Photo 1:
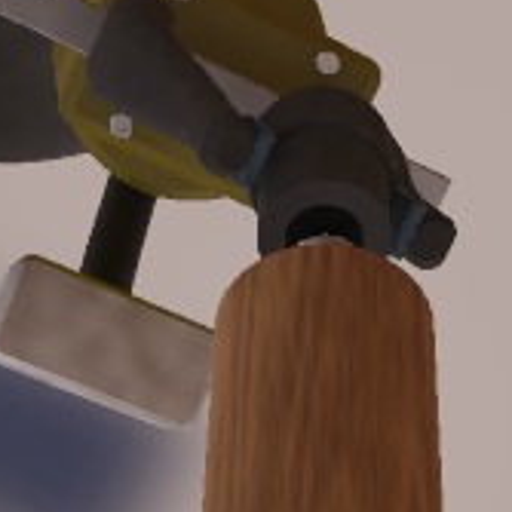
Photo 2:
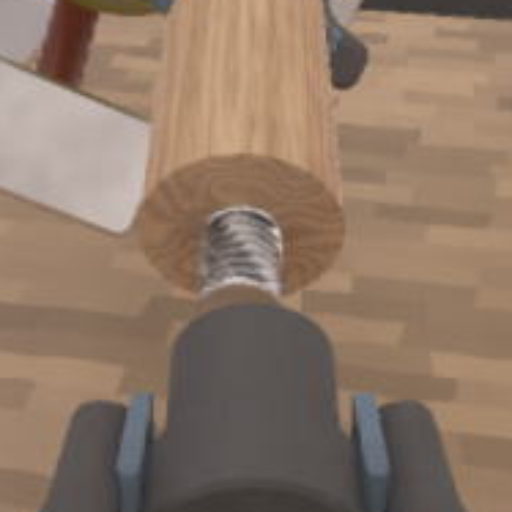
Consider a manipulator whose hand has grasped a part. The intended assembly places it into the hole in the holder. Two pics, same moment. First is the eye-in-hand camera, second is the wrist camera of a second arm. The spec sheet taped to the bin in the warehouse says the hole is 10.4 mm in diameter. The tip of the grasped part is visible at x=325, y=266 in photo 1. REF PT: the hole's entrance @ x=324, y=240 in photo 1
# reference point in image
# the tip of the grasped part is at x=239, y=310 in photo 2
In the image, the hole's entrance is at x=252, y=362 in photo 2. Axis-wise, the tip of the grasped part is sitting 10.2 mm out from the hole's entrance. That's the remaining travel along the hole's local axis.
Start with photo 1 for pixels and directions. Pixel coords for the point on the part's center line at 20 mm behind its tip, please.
x=324, y=375
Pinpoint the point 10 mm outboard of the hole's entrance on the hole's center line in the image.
x=326, y=283
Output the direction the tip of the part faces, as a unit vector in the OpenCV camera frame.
[0.02, -0.69, 0.72]
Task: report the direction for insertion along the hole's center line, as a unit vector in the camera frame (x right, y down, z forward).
[-0.01, -0.64, 0.77]
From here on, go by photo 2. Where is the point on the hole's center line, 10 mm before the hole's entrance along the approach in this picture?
x=252, y=297
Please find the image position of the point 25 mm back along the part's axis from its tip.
x=242, y=165
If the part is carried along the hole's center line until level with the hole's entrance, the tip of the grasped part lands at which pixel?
x=239, y=376
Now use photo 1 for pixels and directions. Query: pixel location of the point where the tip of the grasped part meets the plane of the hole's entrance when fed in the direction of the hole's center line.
x=323, y=222
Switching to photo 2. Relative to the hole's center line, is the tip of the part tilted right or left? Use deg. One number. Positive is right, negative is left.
0
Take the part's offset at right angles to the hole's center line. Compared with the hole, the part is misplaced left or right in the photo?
Left
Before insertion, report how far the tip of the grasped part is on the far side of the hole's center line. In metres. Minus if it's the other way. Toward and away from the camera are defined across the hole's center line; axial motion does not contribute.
0.0022
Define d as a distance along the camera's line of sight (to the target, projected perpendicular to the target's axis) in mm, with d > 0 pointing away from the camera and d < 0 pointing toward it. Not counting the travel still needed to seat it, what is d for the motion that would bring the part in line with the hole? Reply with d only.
-2.2
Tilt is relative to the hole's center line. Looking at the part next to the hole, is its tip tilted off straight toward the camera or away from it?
Its tip is tilted off away from the camera.
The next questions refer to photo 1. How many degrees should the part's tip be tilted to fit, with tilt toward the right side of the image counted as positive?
-2°
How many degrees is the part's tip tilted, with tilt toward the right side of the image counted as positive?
2°
